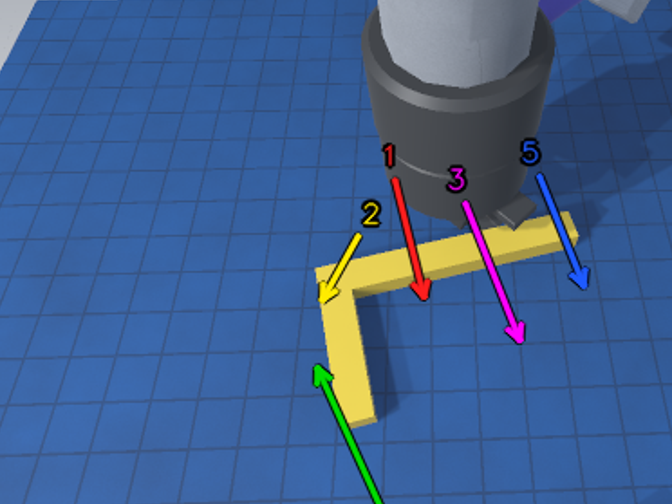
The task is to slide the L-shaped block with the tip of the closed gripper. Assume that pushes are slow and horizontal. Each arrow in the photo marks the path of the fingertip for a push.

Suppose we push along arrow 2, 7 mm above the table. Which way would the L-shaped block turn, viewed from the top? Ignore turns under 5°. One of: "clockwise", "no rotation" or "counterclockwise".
counterclockwise
